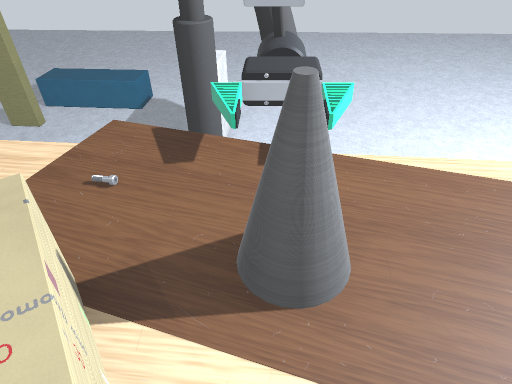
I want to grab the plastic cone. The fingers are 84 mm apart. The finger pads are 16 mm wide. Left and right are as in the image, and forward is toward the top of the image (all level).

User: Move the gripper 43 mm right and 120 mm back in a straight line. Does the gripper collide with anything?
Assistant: Yes
